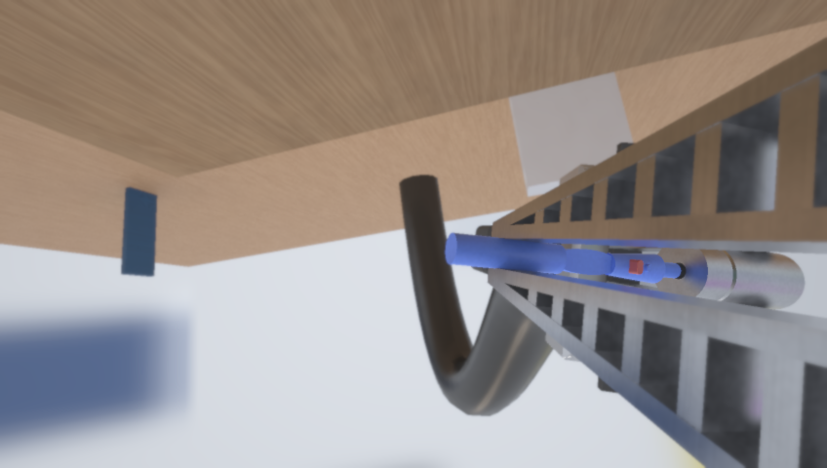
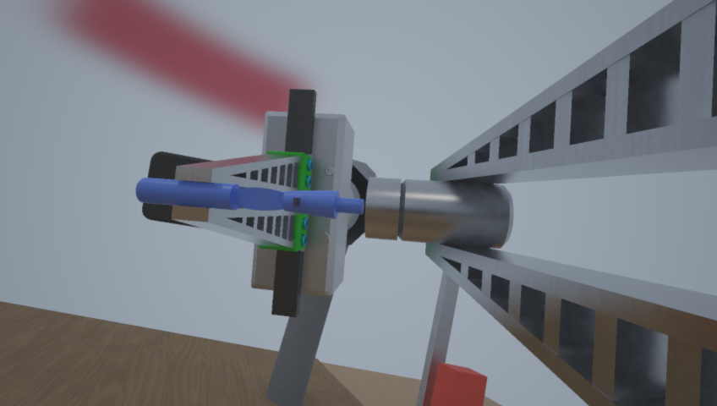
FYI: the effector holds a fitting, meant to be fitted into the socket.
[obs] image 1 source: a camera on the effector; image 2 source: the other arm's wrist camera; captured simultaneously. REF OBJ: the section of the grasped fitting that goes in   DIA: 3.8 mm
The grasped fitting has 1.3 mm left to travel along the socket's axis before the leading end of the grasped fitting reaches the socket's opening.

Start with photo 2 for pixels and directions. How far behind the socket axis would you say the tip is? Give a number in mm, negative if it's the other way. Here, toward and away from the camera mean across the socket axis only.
0
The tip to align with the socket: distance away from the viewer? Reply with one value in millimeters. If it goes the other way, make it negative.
0
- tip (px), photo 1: (674, 270)
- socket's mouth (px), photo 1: (678, 270)
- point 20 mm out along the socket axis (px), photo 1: (612, 263)
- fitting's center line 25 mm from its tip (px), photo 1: (590, 262)
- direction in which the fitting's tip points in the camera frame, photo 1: [0.96, 0.11, 0.24]
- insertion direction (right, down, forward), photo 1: [0.96, 0.11, 0.24]
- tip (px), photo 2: (363, 206)
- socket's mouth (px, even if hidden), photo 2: (368, 207)
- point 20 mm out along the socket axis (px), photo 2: (291, 202)
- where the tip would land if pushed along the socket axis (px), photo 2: (368, 207)
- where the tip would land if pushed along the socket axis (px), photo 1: (678, 271)
